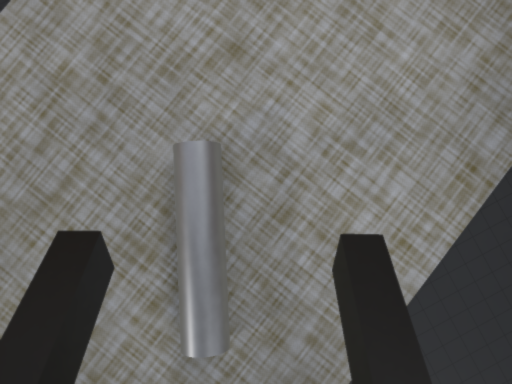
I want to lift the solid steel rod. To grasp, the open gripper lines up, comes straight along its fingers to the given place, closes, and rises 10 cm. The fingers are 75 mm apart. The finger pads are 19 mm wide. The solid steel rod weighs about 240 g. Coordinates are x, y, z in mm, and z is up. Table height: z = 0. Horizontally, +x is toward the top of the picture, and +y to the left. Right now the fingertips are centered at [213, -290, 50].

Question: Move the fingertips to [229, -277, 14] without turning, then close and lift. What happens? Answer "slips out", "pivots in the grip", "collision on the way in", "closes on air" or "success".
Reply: success
